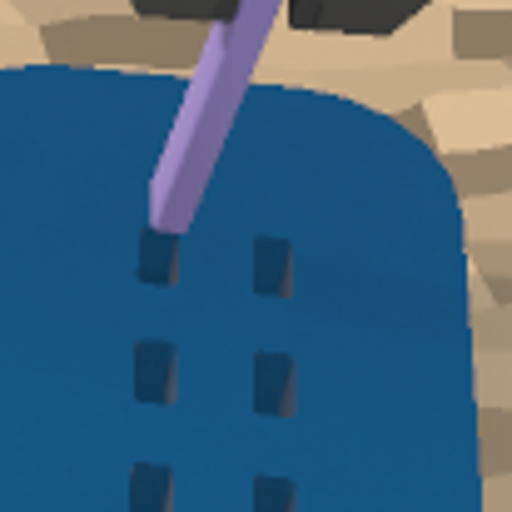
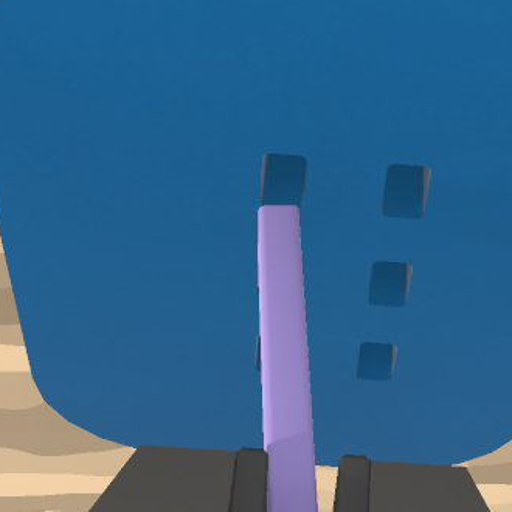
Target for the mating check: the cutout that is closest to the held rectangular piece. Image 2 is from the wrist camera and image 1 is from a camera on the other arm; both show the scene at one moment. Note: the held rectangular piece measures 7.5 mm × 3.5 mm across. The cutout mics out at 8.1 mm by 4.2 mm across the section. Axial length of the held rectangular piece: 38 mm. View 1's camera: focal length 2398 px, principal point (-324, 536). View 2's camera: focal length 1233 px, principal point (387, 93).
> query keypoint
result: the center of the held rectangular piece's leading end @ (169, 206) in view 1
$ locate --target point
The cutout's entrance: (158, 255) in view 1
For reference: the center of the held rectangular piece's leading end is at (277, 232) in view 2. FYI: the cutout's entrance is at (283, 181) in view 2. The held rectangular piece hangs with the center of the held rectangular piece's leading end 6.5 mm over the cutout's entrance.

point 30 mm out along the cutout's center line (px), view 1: (210, 36)
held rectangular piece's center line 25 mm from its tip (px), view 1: (247, 12)
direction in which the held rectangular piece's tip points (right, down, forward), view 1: [-0.13, 0.61, 0.78]
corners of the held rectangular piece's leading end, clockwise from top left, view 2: (258, 205), (298, 205), (296, 258), (257, 259)
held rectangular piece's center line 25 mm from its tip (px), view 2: (290, 488)
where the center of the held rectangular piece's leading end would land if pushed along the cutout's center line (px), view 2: (284, 176)
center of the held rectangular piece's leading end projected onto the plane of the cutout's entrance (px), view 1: (159, 249)
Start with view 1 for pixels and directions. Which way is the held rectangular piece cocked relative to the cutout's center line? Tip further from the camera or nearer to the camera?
nearer
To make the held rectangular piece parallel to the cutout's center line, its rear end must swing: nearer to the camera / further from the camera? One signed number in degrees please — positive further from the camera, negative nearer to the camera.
-4
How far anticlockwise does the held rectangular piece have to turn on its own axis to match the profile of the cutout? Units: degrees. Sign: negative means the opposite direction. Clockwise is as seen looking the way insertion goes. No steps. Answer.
-1
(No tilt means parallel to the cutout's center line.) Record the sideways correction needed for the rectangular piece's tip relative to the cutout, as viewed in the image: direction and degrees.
Right, 7°
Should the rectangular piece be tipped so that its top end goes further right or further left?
left
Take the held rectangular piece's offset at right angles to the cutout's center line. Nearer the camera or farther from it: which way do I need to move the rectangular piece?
Nearer the camera.
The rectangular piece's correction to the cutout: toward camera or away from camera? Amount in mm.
Toward camera, 0.8 mm.
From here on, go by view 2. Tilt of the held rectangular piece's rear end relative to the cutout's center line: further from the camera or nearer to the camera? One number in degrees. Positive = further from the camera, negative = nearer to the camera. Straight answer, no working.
-4
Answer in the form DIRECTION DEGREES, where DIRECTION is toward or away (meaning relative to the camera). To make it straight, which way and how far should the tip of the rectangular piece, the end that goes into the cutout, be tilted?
toward 4
